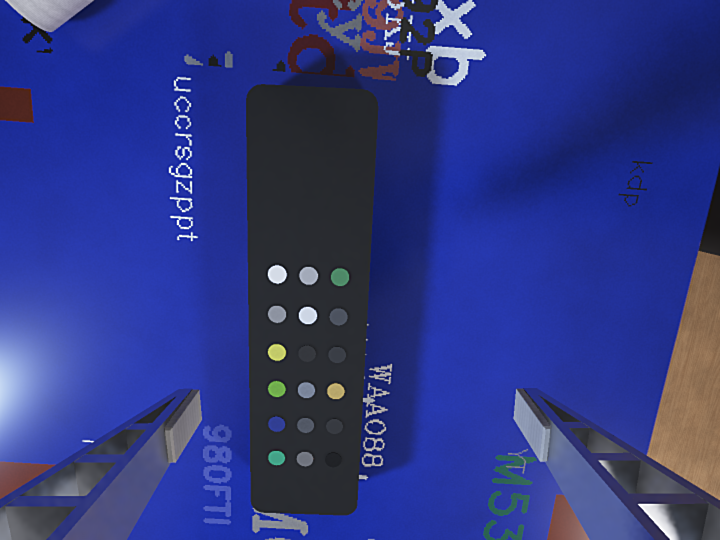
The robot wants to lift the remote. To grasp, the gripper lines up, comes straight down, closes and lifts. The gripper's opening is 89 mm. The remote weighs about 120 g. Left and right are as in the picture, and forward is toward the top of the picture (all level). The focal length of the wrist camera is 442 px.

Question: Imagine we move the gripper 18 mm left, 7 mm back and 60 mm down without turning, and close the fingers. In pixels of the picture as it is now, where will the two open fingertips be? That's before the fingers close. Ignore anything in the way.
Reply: (208, 343) and (420, 343)

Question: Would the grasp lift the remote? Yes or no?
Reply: Yes
